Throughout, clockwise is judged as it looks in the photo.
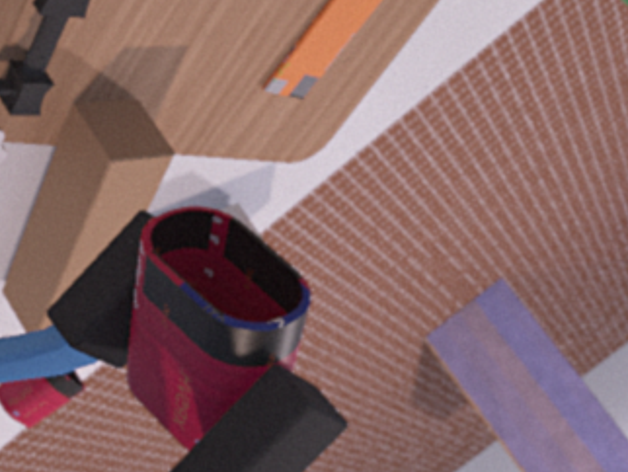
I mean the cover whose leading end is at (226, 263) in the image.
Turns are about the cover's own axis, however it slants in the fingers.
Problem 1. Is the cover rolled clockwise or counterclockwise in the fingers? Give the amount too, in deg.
Counterclockwise, 7°
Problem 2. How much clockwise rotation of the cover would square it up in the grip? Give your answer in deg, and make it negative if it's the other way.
7
